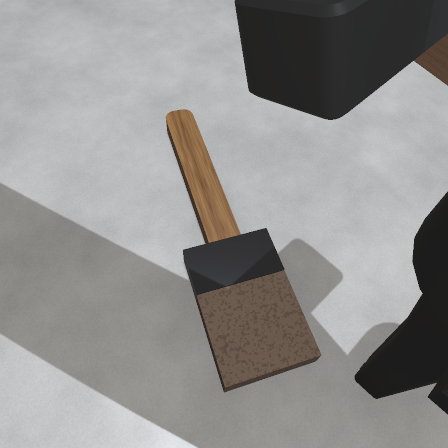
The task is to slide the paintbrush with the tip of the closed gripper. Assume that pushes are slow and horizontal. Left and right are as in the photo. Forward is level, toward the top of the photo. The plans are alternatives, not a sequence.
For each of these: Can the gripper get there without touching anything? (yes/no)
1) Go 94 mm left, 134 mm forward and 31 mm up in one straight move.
yes
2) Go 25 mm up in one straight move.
yes
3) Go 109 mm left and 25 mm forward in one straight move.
no
